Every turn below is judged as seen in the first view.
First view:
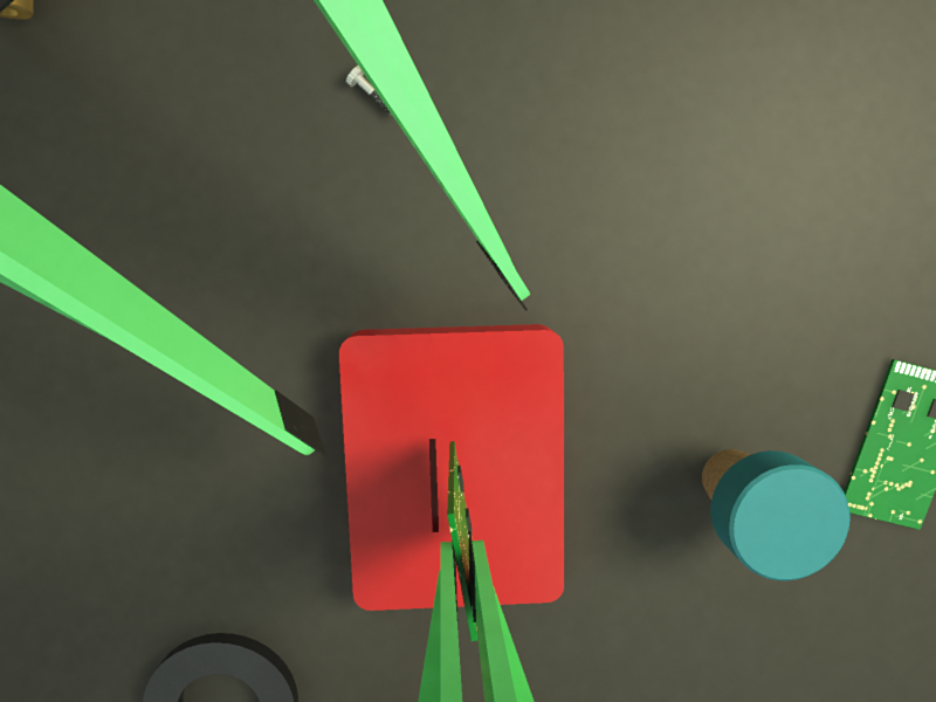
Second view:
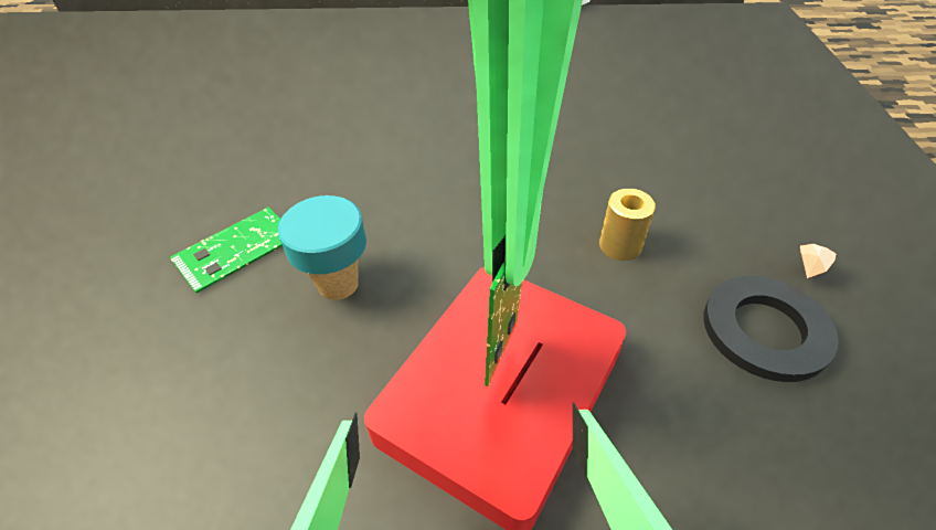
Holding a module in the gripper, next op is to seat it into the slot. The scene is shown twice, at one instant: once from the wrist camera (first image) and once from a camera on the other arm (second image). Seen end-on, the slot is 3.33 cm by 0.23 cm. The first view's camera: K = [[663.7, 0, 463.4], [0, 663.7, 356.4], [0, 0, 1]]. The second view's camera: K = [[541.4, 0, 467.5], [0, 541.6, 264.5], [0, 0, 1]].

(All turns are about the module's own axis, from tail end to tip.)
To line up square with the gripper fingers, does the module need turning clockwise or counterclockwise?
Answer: clockwise
